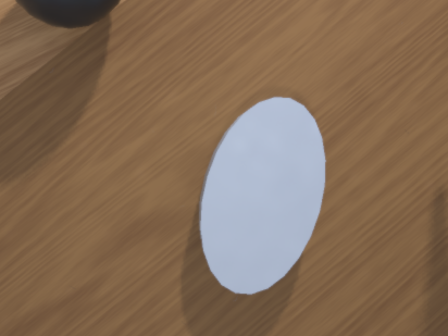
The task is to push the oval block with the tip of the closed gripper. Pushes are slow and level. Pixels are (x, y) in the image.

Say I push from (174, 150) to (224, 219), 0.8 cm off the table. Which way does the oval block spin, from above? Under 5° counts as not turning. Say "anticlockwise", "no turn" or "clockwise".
anticlockwise
